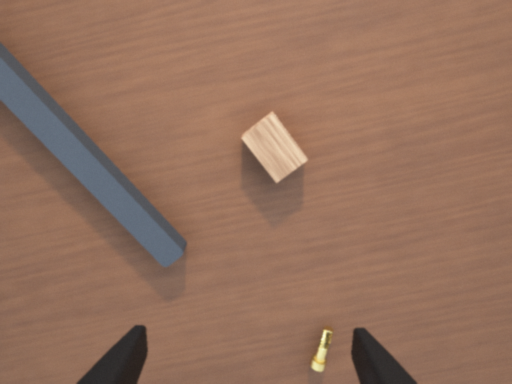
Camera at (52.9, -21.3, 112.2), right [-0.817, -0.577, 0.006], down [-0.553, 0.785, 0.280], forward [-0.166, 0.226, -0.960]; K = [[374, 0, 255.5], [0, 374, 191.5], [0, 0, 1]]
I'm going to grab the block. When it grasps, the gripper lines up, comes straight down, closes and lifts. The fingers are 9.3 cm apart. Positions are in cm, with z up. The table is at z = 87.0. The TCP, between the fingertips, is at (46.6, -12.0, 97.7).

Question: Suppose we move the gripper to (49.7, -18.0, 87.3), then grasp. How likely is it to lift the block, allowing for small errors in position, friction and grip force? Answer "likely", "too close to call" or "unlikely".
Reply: likely

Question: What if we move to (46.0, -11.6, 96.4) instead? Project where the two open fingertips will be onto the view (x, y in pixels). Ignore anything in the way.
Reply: (159, 332) and (347, 334)

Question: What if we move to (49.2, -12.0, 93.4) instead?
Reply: (126, 263) and (294, 265)

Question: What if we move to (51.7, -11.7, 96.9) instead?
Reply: (49, 276) and (254, 279)

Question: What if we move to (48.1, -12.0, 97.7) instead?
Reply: (117, 321) and (325, 323)
